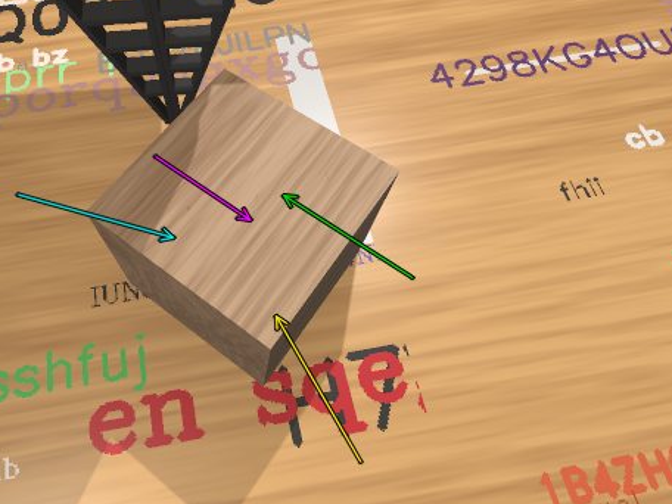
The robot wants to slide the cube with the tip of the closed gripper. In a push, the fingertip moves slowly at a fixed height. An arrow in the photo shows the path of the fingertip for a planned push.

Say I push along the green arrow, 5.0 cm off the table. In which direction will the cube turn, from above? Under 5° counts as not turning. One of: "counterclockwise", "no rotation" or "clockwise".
counterclockwise
